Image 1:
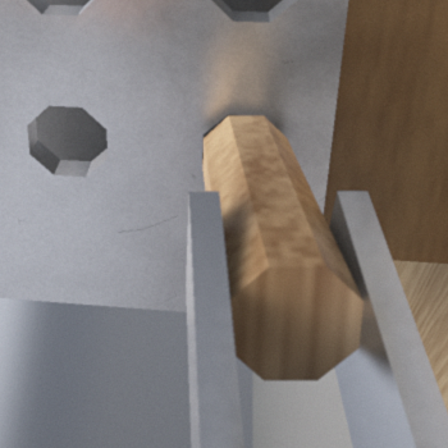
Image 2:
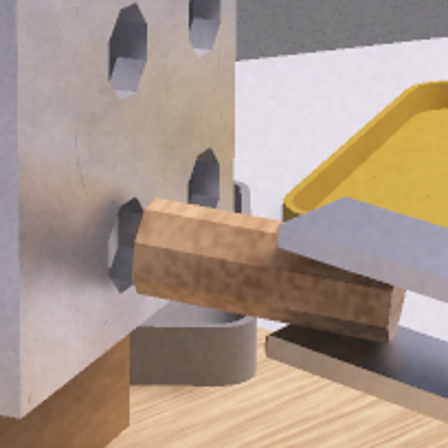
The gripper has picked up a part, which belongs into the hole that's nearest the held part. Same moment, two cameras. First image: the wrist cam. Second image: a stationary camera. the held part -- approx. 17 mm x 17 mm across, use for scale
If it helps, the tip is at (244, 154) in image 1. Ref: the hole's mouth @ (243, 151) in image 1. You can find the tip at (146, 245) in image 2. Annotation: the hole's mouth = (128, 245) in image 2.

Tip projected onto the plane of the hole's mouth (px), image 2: (130, 243)
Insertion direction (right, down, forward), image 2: [-0.91, -0.09, 0.41]
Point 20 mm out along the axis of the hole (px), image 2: (226, 259)
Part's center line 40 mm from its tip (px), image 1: (281, 281)

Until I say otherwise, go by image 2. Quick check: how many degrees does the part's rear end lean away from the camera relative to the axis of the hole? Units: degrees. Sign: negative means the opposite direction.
8

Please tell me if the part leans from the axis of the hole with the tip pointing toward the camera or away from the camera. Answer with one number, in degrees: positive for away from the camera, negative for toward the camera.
-8
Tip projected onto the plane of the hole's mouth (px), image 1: (244, 146)

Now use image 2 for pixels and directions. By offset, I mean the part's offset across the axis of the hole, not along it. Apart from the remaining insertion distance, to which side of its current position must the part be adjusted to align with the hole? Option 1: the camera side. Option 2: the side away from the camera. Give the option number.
1
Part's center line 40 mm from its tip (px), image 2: (353, 285)

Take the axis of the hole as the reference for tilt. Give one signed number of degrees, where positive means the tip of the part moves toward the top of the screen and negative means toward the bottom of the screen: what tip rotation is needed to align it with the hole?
-3

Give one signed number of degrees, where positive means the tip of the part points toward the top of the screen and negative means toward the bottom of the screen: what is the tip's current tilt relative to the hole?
3
